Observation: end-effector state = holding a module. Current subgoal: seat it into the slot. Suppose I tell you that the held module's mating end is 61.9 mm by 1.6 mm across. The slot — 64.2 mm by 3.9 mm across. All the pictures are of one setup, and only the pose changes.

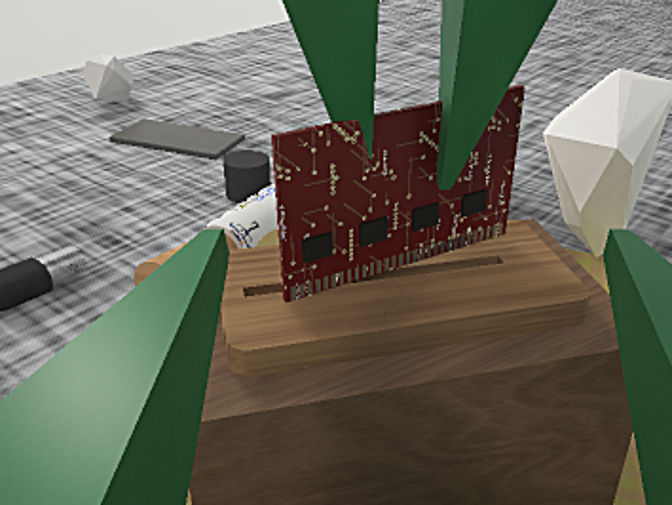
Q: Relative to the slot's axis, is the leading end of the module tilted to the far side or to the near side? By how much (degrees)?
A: Far side, 4 deg
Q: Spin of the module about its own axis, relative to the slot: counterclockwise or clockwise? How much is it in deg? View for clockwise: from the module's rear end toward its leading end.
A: Counterclockwise, 14 deg
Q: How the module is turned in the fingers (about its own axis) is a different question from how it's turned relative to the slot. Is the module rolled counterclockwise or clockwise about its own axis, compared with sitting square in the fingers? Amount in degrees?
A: Counterclockwise, 24 deg
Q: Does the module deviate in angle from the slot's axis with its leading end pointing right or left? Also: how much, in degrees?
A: 0 deg

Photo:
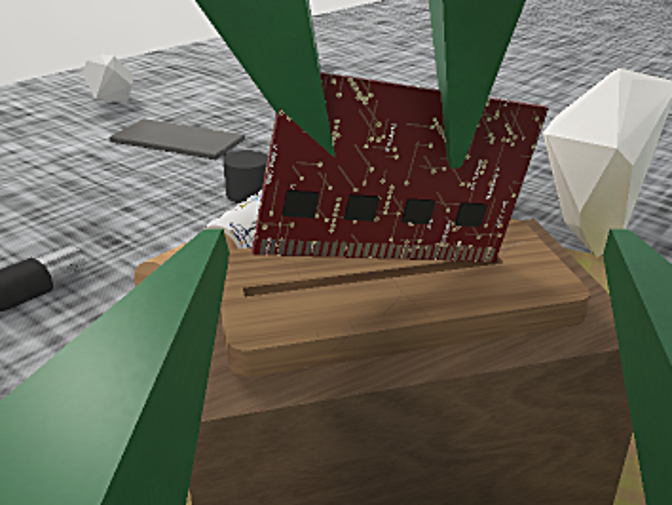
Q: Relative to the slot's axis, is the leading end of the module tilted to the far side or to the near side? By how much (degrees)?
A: Near side, 4 deg
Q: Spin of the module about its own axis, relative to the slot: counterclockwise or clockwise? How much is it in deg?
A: Counterclockwise, 6 deg
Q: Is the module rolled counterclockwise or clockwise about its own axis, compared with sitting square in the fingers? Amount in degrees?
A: Counterclockwise, 17 deg
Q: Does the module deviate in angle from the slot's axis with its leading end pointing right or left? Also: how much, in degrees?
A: Left, 12 deg

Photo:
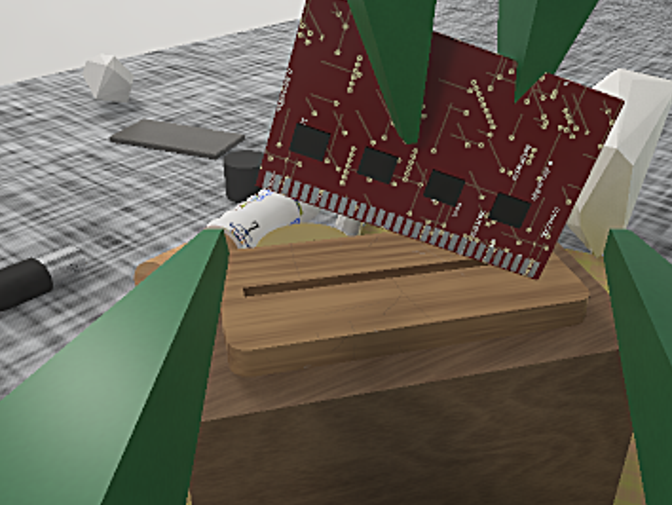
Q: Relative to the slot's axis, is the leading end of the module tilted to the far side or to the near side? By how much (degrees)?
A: Near side, 4 deg
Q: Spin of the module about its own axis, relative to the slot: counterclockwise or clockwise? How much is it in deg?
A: Clockwise, 21 deg
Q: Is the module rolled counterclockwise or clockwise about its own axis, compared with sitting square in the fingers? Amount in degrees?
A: Clockwise, 21 deg
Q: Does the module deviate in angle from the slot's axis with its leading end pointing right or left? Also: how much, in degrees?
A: Left, 17 deg
